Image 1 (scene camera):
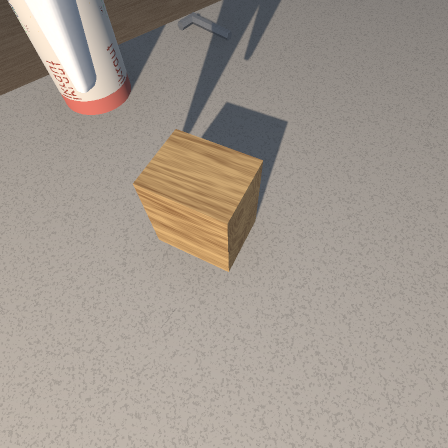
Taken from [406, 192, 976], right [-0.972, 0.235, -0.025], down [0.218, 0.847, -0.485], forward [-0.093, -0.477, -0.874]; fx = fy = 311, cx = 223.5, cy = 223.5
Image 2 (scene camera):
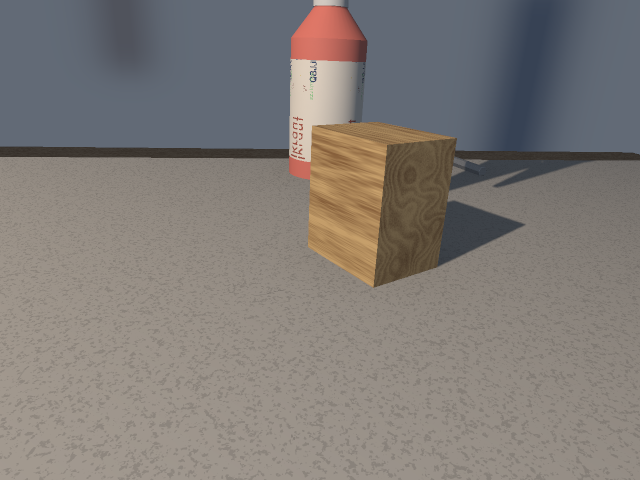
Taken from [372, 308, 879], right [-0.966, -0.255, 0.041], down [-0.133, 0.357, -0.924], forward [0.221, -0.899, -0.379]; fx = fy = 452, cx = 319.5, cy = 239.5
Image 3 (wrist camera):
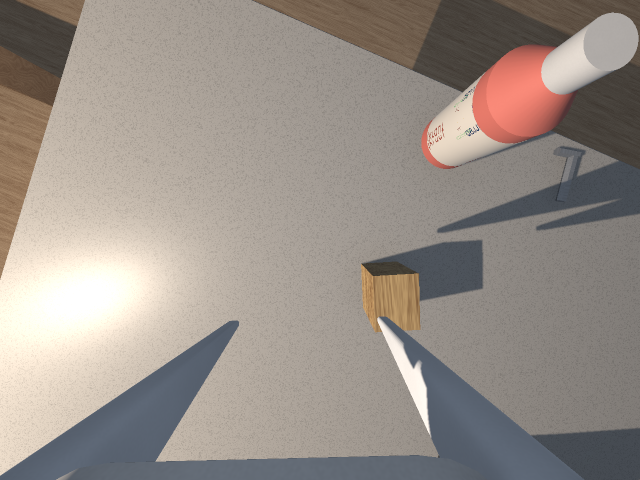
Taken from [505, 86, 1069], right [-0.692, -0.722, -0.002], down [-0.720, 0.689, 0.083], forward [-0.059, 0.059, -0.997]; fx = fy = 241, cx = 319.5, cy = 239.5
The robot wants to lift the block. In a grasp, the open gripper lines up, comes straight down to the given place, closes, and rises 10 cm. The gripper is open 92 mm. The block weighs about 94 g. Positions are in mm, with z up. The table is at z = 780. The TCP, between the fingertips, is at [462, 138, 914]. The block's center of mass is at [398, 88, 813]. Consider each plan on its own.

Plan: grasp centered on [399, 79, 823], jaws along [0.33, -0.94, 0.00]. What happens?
It's held firmly, and lifts cleanly.

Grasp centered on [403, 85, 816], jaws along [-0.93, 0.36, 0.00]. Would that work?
Yes.

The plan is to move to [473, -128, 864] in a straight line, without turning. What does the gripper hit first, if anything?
The bottle

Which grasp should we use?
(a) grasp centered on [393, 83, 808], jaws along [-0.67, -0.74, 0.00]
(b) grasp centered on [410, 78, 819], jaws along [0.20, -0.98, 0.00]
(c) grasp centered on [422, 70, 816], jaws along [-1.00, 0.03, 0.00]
(a)

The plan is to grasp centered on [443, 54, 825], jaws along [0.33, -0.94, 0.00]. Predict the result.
A finger catches its edge, and pushes it aside.

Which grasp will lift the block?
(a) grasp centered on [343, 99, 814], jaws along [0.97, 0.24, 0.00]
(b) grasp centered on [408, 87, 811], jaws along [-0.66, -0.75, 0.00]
(b)
